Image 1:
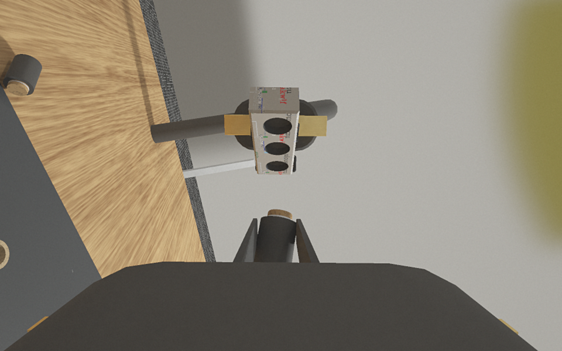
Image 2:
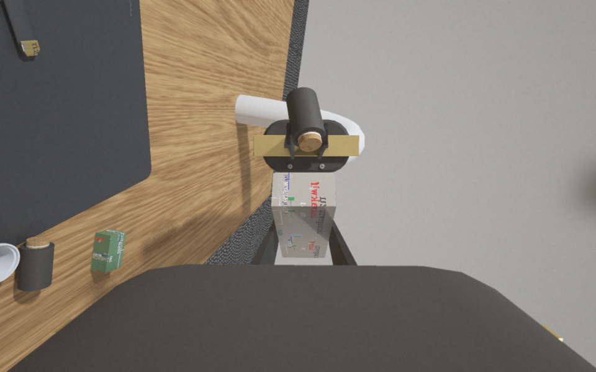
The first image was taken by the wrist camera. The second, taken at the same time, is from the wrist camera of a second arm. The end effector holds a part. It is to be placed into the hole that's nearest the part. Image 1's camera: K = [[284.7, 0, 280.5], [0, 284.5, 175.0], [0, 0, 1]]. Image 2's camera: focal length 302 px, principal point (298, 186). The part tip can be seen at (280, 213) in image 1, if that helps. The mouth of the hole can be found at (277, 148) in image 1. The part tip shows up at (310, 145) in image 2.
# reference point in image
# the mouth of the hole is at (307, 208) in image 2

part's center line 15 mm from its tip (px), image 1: (276, 236)
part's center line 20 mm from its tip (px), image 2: (306, 122)
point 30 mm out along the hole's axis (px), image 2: (307, 166)
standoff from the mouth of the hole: 47 mm
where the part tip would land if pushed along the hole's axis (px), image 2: (311, 207)
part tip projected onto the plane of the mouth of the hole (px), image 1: (280, 149)
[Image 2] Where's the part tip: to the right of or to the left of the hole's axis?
right
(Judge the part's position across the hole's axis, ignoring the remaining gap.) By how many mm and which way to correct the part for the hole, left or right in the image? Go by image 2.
2 mm left
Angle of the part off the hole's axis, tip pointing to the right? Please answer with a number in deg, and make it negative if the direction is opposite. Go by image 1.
8.7
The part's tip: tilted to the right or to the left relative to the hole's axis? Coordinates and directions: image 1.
right
